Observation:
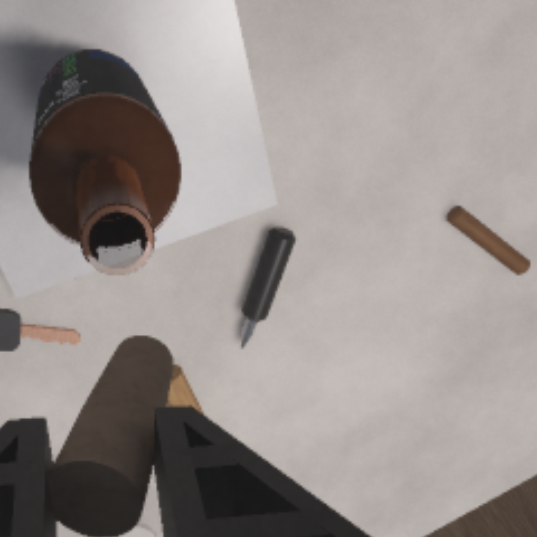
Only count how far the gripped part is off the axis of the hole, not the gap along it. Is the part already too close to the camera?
No
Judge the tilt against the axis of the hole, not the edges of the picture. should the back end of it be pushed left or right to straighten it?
right
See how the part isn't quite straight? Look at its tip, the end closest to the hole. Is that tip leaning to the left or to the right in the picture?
Right
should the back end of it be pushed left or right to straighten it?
right
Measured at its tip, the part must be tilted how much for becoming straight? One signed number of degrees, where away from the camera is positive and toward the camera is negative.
-3°
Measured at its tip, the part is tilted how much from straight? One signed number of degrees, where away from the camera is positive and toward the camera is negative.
+3°
